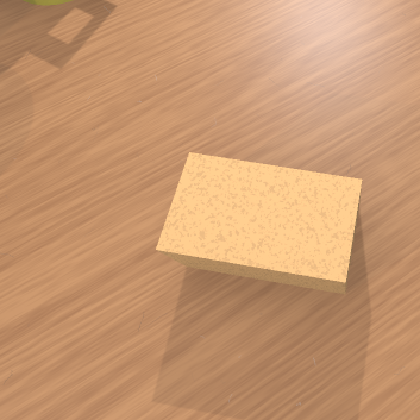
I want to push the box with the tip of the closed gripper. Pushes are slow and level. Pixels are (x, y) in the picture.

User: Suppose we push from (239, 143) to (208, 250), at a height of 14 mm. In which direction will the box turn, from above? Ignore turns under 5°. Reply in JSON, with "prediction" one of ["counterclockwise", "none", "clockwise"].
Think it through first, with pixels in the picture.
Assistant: In the picture, it goes mostly down.
The center of mass is at (269, 225). Projected to the push's height, it's at (272, 229).
The push's line passes left of the center of mass.
Pushing down, left of the center of mass, turns it counterclockwise.
Answer: {"prediction": "counterclockwise"}
